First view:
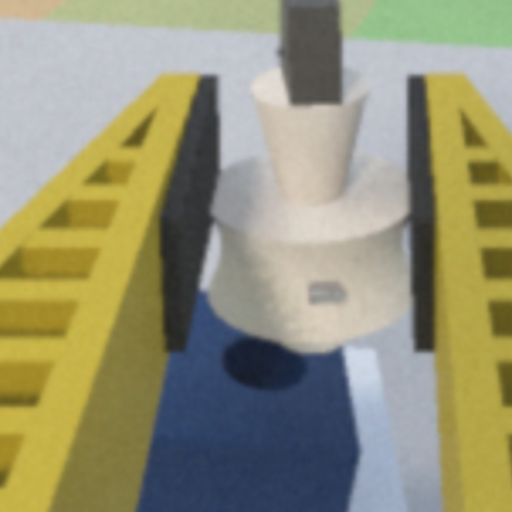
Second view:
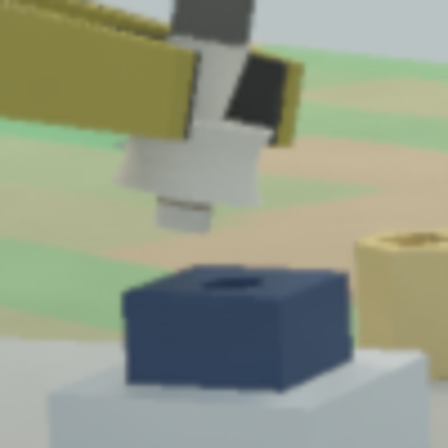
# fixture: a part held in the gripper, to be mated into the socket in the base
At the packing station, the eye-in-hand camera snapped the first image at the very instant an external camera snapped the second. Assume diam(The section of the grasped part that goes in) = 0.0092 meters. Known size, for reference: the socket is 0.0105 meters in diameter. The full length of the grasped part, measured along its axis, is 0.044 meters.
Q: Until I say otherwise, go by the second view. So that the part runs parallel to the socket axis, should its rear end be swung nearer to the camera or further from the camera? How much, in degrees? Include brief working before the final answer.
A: If it were straight, the part would be seen about 80° from end-on
It's seen about 85° from end-on
Its rear end leans 85 - 80 = 5° further from the camera, so its leading end points nearer to the camera
So: 5° nearer
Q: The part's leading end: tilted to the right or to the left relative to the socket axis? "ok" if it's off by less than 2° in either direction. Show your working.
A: Leading end at (181, 229)
30 mm back along its center line: (206, 53)
If it were straight, that would be at (170, 52)
The difference has a component of 36.0 px to the right
At about 6.15 px/mm, that's 36.0 / 6.15 = 5.9 mm
Its rear end leans asin(5.9 / 30) = 11° that way, so its leading end points to the left
So: left
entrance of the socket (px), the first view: (264, 360)
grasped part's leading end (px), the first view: (313, 333)
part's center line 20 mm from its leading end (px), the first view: (311, 182)
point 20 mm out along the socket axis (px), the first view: (288, 229)
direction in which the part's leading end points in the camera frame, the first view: [0.00, 0.96, 0.28]
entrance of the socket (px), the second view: (230, 283)
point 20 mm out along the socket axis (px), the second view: (224, 167)
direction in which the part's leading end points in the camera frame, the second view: [-0.17, 0.98, 0.12]
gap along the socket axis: 9.7 mm
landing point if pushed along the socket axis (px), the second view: (184, 285)
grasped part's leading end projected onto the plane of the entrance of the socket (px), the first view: (301, 396)
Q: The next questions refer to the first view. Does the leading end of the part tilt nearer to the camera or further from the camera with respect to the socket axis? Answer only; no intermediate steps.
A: nearer
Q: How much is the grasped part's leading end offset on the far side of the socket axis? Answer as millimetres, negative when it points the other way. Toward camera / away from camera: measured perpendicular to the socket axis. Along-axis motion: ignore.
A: -5.5
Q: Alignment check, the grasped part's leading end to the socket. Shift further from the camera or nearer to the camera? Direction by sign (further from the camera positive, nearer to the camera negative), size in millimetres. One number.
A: 5.5
